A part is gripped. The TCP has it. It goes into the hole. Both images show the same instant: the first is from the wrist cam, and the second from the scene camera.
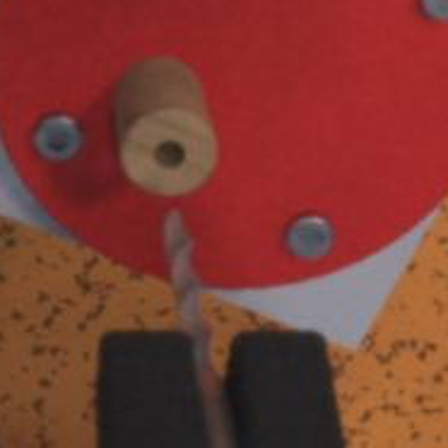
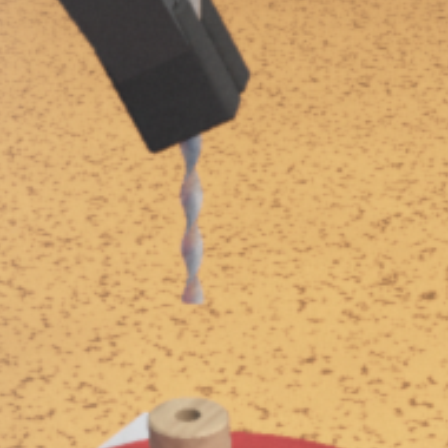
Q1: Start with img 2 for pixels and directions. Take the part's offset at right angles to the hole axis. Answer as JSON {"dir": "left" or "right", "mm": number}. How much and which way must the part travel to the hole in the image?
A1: {"dir": "left", "mm": 1.7}
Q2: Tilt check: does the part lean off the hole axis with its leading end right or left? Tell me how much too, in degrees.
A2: left, 3°
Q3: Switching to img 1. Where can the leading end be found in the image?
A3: (174, 222)
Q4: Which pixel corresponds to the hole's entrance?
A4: (169, 154)
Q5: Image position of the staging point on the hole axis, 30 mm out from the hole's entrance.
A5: (200, 304)
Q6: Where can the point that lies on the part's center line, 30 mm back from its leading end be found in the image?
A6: (209, 398)
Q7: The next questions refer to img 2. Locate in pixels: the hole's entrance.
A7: (187, 415)
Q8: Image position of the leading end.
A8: (192, 302)
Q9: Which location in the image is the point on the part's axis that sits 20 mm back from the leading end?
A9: (190, 170)
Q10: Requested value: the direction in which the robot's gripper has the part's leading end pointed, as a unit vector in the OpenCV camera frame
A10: [0.06, 0.95, 0.32]
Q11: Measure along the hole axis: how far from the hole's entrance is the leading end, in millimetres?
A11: 17.5 mm
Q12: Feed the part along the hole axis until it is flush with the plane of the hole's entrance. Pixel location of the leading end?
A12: (199, 411)
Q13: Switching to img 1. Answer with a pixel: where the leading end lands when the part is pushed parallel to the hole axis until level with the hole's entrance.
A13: (159, 143)
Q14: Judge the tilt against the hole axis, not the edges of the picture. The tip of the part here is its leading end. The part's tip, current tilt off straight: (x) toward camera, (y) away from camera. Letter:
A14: y
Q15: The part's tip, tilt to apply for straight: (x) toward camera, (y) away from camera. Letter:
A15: x
